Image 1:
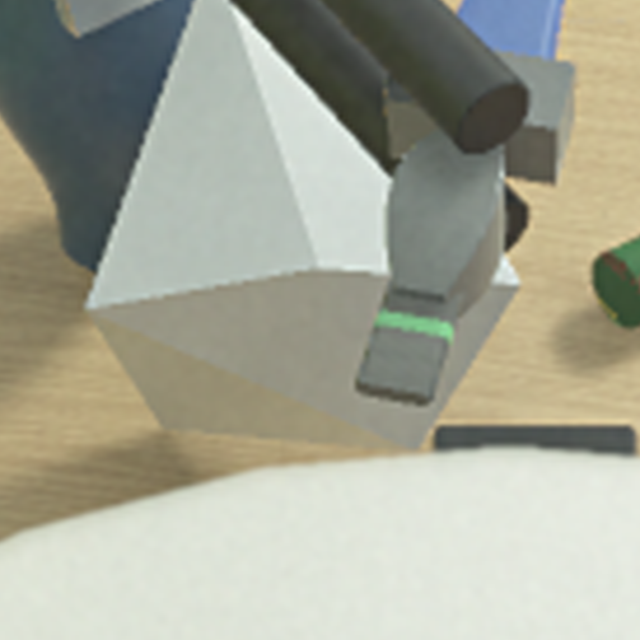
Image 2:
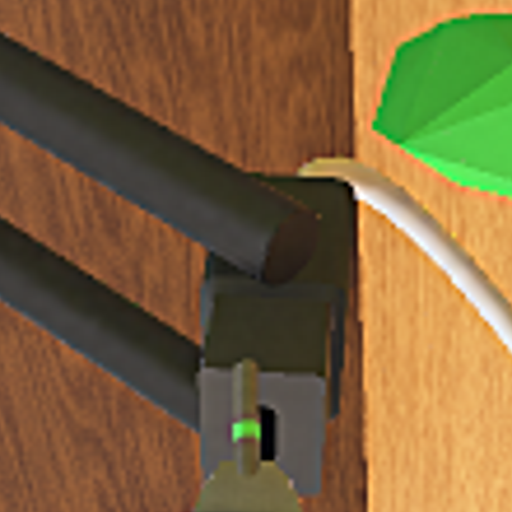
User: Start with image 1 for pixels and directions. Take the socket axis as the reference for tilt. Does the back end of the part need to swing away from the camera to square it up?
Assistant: No
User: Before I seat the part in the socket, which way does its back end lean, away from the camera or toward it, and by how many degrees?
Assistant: Away from the camera, by 5 degrees.
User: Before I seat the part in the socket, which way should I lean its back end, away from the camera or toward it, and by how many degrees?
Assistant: Toward the camera, by 5 degrees.
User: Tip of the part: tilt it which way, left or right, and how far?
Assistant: 12° to the right
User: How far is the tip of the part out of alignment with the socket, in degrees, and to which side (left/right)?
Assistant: 12 degrees, left
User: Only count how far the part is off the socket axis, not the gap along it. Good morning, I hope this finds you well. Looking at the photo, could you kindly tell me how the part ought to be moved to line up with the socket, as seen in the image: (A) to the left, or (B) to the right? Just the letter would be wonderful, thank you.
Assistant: B
